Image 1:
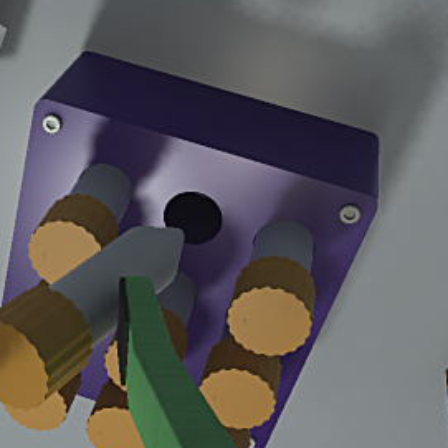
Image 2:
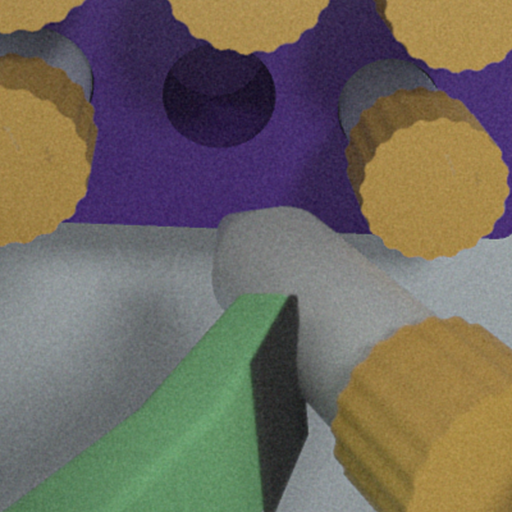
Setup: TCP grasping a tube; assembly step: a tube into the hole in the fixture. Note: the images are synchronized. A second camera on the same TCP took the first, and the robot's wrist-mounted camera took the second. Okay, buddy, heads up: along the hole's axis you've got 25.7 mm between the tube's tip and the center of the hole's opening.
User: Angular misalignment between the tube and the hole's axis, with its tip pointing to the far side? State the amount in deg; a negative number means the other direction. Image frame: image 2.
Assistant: -2
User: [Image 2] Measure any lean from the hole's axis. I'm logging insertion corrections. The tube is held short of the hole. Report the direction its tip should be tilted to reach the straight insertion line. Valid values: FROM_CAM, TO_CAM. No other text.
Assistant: FROM_CAM
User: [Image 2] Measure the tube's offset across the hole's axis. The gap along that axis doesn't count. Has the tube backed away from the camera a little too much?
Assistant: Yes
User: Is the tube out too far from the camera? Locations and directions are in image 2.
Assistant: Yes
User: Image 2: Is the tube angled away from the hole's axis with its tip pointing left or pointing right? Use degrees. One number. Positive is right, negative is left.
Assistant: -18
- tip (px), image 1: [177, 235]
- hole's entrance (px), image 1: [192, 218]
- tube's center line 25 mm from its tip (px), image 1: [117, 281]
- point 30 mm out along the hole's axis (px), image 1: [168, 279]
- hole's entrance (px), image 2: [220, 96]
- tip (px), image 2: [232, 227]
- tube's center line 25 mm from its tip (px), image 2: [319, 309]
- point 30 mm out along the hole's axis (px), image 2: [228, 167]
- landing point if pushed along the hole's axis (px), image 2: [224, 158]
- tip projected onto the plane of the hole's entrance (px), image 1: [197, 185]
